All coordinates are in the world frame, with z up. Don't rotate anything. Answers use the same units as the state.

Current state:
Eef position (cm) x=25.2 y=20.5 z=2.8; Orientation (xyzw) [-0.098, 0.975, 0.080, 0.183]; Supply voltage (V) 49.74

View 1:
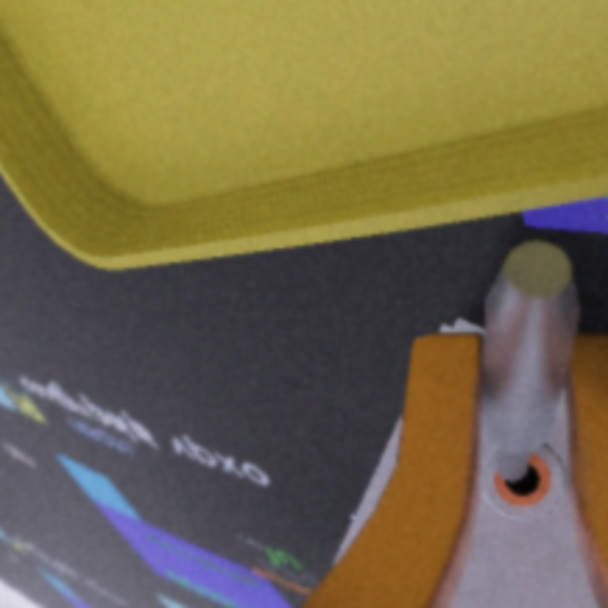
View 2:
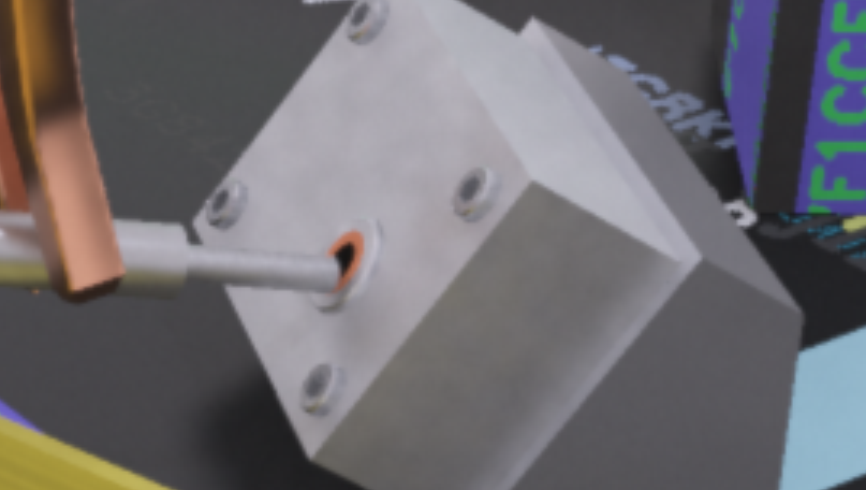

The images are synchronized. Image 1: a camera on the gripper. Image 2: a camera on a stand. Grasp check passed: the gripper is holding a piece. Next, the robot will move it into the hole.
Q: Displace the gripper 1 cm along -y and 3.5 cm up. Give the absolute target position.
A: x=25.2 y=19.5 z=6.3
